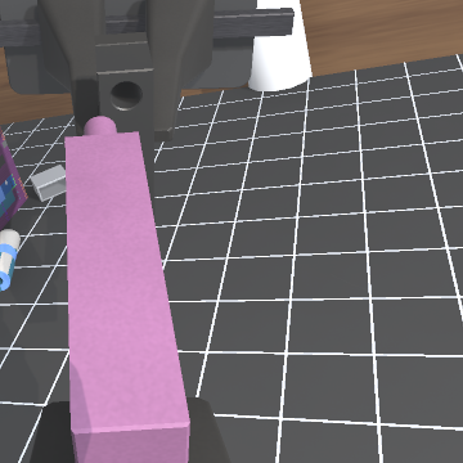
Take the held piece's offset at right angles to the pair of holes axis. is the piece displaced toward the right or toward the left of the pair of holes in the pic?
toward the left
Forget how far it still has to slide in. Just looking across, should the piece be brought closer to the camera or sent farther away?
farther away
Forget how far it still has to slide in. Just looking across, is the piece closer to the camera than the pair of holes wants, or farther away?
closer
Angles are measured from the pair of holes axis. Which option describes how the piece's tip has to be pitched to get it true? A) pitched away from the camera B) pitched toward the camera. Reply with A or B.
A
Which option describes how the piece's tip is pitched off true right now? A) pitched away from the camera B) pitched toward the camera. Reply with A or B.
B
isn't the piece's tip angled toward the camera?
yes
